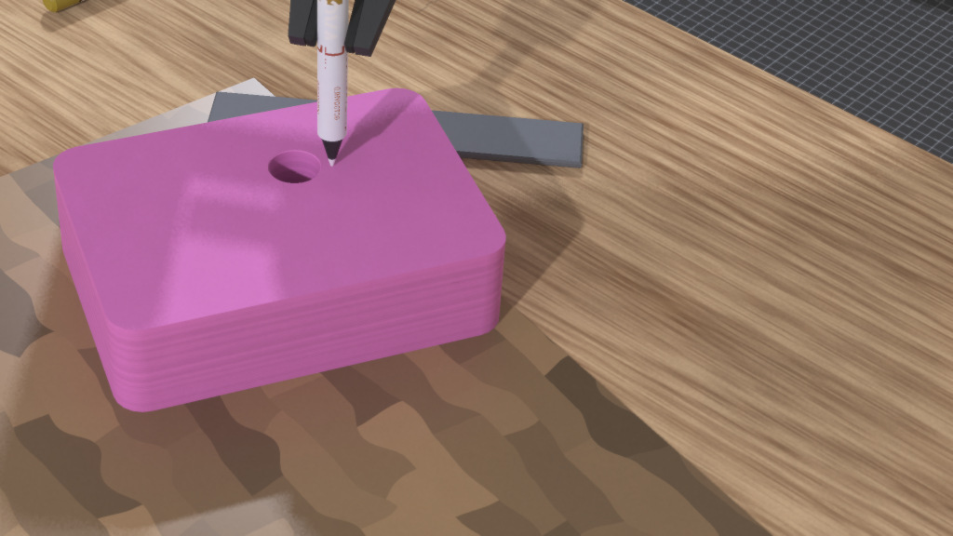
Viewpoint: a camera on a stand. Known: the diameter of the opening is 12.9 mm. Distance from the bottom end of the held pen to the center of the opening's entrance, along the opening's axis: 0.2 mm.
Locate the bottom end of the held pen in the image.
(332, 165)
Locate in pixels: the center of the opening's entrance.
(294, 166)
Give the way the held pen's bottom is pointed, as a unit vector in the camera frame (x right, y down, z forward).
[-0.05, 0.75, 0.66]
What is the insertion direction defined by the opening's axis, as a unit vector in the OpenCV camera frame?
[-0.05, 0.75, 0.66]
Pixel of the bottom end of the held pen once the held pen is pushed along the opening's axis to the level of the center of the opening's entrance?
(332, 165)
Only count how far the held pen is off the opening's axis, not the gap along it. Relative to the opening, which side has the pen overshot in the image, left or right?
Right
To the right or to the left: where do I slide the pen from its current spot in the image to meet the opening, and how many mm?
To the left, 9 mm
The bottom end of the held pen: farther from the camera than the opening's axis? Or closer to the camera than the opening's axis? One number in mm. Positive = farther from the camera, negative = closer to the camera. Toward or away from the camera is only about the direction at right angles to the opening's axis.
0
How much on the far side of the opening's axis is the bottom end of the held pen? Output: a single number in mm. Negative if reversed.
0
